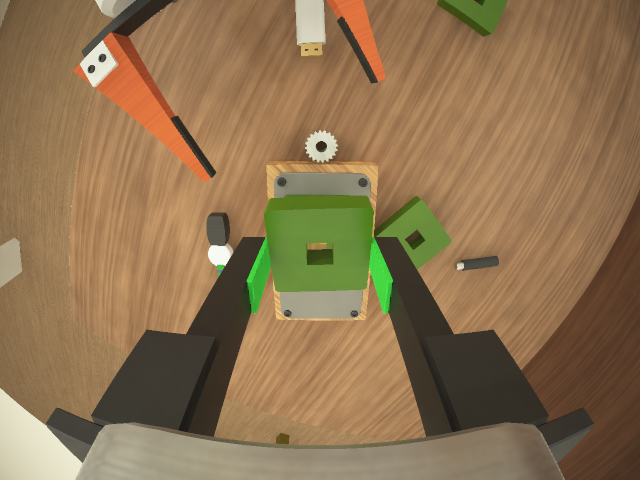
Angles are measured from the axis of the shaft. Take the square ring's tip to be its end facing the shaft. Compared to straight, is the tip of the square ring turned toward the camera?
Yes
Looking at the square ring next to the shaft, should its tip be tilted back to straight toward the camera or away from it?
Its tip should be tilted back away from the camera.
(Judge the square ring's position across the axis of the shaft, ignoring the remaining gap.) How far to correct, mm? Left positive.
1 mm
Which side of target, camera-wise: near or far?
Near.
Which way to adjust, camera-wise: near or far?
Far.
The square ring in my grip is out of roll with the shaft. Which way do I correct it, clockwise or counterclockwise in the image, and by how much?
Clockwise, by 2°.
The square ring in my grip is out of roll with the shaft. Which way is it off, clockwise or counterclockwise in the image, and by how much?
Counterclockwise, by 2°.
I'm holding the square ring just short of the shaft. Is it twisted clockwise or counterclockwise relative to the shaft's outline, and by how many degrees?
Counterclockwise, 2 degrees.
